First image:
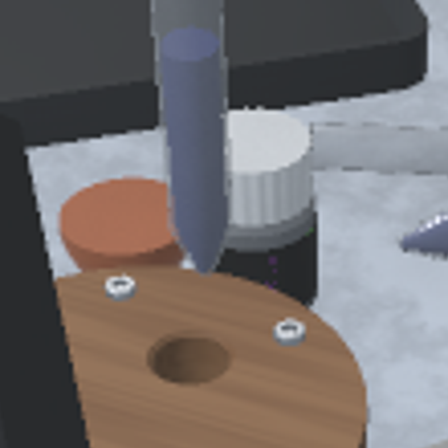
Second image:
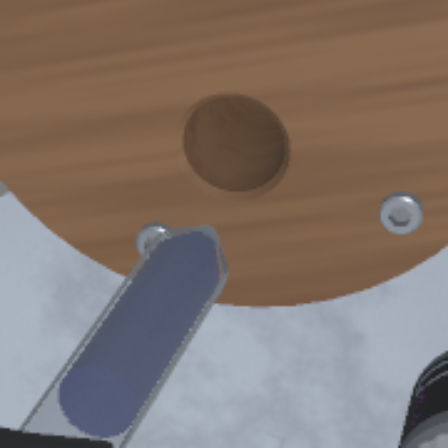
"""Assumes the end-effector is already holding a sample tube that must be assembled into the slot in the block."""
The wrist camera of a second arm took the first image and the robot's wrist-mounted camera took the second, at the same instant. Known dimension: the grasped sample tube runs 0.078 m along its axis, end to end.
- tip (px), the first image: (204, 272)
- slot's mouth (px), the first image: (190, 356)
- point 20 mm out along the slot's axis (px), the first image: (183, 259)
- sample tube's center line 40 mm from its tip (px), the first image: (190, 65)
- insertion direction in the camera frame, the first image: [0.01, 0.69, 0.73]
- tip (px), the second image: (207, 234)
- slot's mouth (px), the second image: (232, 147)
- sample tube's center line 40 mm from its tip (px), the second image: (107, 385)
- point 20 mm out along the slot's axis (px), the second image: (198, 219)
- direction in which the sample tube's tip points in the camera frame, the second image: [0.34, -0.52, 0.79]
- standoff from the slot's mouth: 14.7 mm
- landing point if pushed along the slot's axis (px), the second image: (231, 182)
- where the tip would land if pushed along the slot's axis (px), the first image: (209, 342)
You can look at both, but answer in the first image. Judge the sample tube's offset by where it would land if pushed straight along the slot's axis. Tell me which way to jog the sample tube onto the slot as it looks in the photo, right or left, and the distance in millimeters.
Left, 3.4 millimeters
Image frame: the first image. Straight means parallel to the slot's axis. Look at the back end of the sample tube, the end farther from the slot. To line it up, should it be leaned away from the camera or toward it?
Away
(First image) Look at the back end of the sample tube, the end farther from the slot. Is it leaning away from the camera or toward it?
Toward it
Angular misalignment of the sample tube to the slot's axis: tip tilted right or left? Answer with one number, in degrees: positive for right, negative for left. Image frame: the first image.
0
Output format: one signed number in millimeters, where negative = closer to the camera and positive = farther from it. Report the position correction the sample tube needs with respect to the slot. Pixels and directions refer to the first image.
-3.6
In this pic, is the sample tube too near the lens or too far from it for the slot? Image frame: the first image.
Too far
